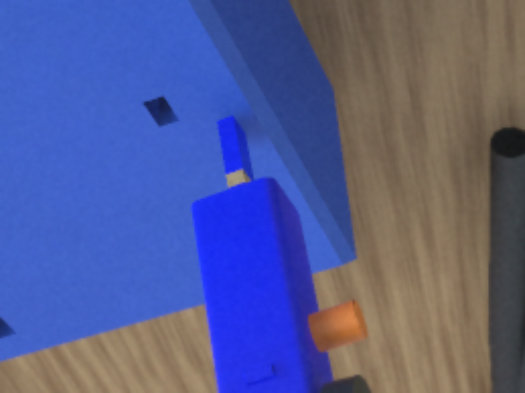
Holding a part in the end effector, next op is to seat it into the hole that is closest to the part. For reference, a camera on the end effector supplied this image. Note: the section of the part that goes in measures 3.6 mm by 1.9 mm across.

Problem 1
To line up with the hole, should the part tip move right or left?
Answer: left
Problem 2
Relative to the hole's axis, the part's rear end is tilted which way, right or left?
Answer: right
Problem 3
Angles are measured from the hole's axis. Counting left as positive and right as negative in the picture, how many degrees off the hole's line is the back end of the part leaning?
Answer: -5°
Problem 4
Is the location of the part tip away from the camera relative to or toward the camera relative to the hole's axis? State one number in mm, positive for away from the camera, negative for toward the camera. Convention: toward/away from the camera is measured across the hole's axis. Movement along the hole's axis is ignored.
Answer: 2
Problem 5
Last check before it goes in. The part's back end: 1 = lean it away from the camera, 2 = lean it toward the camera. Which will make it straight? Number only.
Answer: 2
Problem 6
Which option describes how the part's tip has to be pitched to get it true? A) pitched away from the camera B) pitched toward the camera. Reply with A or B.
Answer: A
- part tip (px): (231, 126)
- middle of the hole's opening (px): (161, 111)
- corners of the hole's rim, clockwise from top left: (142, 102), (163, 96), (179, 120), (159, 127)
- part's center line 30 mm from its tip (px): (275, 375)
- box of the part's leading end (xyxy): [216, 114, 245, 138]
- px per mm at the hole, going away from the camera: 6.5
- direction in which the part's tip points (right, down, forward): [-0.16, -0.80, 0.58]
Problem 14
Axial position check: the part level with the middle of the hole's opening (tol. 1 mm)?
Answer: yes
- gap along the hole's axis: 0 mm
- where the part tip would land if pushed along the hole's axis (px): (231, 123)
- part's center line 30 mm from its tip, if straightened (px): (245, 363)
